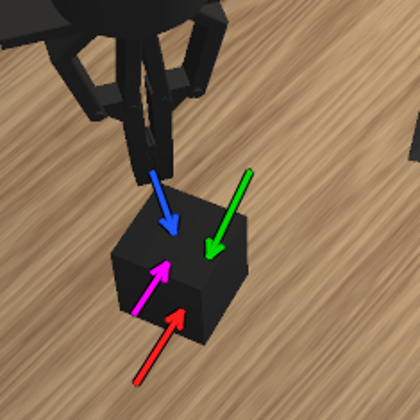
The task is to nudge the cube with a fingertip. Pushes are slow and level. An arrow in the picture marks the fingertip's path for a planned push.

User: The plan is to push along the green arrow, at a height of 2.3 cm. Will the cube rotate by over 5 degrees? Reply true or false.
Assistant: true
